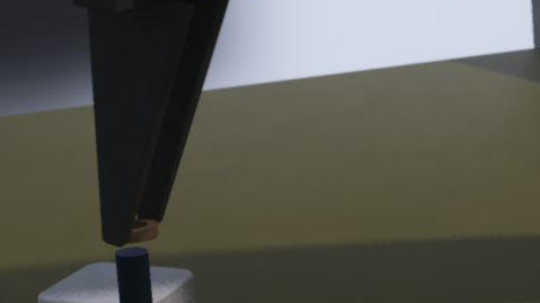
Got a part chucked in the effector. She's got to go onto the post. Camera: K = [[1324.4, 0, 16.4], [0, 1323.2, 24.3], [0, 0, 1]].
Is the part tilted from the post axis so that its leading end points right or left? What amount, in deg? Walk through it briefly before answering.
Leading end at (130, 237)
10 mm back along its center line: (128, 209)
If it were straight, that would be at (128, 209)
The difference has a component of 0.3 px left
At about 2.86 px/mm, that's 0.3 / 2.86 = 0.1 mm
Its upper end leans asin(0.1 / 10) = 1° that way, so its leading end points right
=> right, 1°
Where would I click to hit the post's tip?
(131, 251)
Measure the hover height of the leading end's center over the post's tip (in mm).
5.4 mm
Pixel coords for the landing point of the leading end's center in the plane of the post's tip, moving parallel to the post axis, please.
(132, 251)
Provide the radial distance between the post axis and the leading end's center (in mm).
0.3 mm
